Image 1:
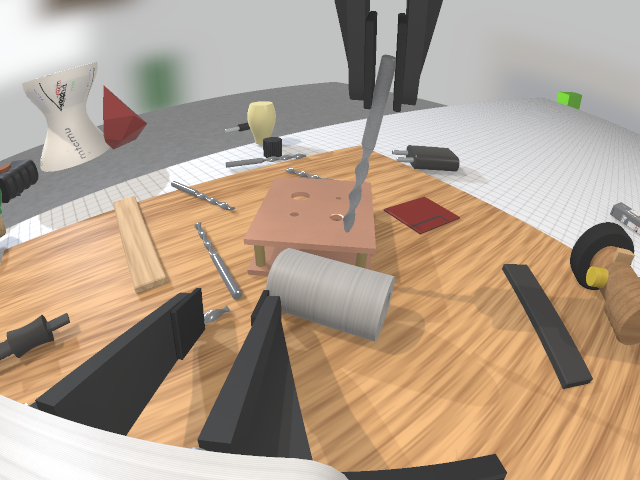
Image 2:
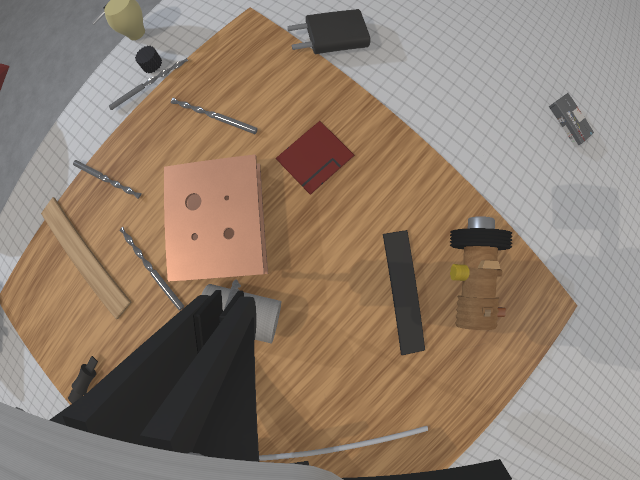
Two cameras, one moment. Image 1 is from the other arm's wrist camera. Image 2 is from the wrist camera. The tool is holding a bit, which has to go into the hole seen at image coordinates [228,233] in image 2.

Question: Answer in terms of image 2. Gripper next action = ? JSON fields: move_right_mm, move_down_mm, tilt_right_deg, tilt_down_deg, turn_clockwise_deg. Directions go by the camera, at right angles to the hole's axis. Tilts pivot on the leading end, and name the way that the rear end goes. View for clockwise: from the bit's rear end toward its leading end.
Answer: {"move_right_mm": -8.0, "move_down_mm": -28.8, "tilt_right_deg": -9, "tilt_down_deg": -11, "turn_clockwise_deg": 0}
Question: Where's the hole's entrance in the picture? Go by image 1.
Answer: (336, 217)
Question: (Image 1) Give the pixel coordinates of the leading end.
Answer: (346, 228)
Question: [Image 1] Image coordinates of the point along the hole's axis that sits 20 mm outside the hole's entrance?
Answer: (338, 180)
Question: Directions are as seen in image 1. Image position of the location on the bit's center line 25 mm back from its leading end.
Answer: (359, 179)
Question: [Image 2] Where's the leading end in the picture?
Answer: (236, 283)
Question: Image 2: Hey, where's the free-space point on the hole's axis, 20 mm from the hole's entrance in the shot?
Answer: (219, 229)
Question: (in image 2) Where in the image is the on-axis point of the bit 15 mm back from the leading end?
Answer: (235, 289)
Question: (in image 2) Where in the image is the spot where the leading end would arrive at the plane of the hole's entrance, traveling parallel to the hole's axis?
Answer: (241, 282)
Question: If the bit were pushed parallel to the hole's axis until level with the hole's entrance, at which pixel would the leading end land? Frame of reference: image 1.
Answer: (344, 251)
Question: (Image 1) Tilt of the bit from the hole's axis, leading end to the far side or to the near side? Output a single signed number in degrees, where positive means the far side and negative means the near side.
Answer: +12
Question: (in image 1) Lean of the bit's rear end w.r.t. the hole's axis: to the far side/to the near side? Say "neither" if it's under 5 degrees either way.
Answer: Near side
